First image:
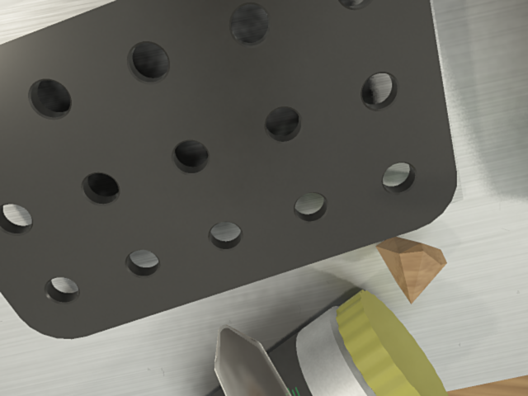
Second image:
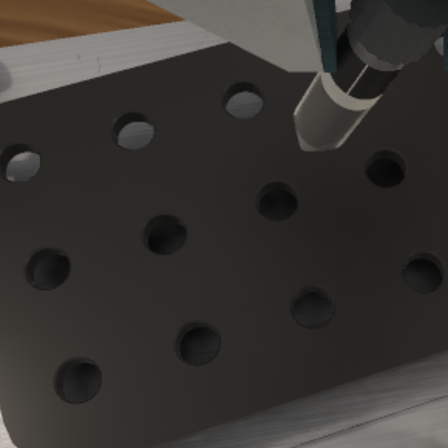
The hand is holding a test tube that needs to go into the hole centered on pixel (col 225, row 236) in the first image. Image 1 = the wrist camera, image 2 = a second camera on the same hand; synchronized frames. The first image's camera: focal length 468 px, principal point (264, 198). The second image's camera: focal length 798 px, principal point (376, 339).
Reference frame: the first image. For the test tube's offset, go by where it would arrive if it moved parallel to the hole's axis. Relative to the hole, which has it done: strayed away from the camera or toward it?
toward
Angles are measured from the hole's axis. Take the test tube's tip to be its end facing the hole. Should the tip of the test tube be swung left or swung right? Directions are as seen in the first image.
It should be swung right.
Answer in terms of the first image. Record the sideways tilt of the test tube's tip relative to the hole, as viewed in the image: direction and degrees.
Left, 19°
